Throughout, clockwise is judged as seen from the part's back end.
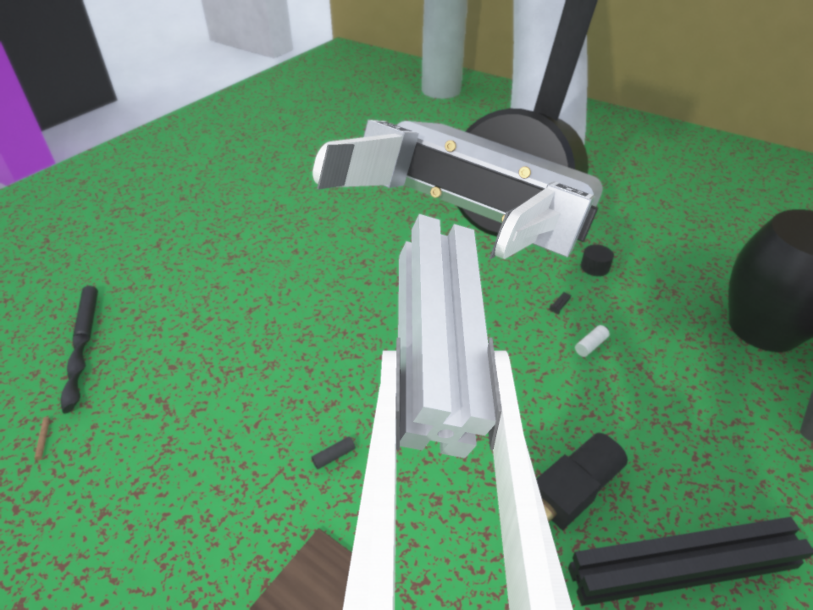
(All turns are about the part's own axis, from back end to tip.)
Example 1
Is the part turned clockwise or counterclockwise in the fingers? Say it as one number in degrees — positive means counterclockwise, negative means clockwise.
-20

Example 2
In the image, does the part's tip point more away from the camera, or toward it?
Away

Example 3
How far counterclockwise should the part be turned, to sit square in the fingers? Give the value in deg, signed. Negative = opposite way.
20
